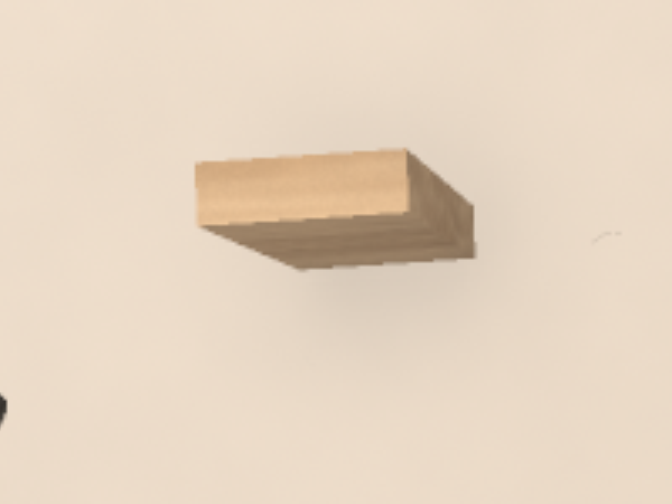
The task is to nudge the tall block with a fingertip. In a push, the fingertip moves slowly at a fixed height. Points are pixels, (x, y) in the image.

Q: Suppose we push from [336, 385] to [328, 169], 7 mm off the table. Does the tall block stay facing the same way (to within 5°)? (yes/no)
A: no
